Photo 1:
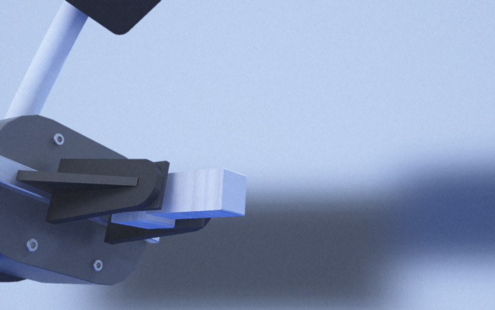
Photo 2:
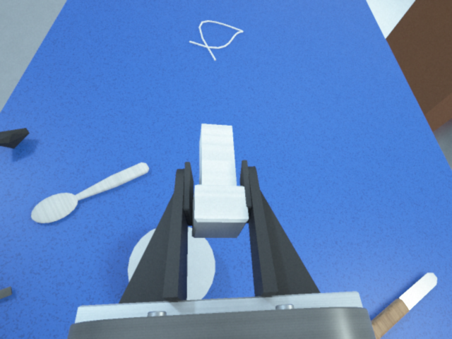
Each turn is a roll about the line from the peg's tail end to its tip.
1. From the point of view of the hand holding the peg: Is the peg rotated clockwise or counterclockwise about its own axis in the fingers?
clockwise

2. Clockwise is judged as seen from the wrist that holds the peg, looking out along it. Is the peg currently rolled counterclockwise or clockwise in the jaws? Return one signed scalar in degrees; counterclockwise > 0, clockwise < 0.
-8
